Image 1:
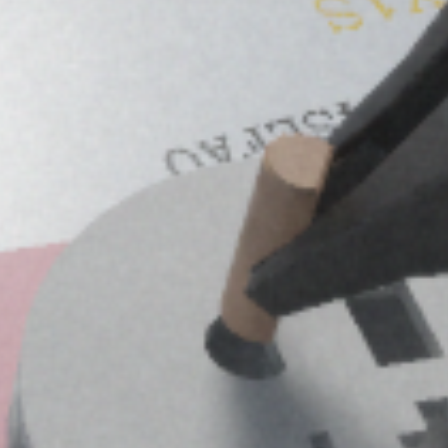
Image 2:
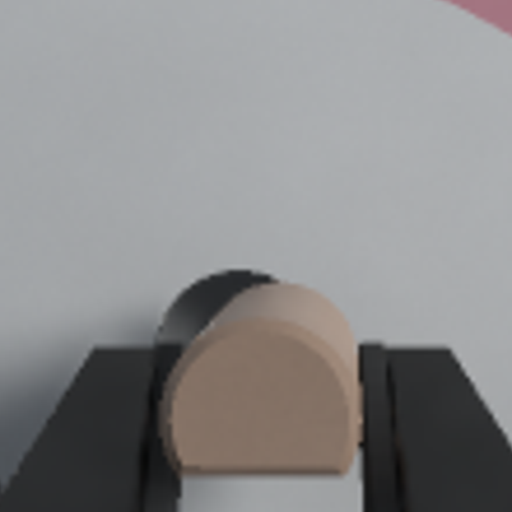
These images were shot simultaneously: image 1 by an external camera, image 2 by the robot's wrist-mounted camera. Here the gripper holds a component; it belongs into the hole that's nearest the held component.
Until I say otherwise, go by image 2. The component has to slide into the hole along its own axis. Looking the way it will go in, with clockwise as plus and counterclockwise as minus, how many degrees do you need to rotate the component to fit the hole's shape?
-35°
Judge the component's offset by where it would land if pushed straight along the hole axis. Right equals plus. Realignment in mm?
-4 mm
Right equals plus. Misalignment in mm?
4 mm
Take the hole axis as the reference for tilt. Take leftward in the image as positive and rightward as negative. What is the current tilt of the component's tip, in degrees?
-2°
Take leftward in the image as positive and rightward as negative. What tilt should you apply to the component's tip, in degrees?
2°
